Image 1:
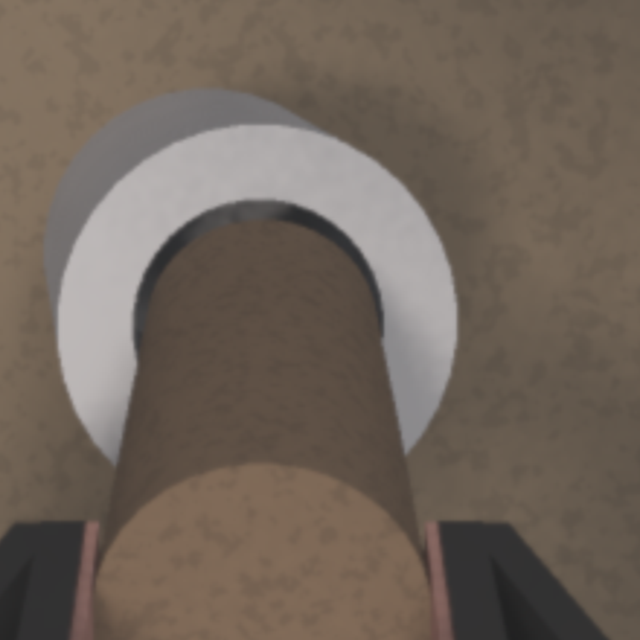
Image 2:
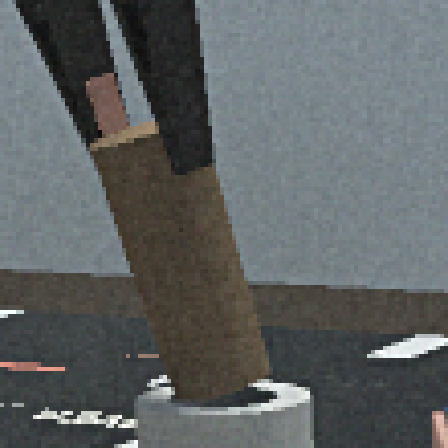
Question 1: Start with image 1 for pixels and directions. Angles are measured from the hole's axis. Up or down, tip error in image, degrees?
Up 13°

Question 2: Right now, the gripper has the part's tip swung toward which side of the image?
Right
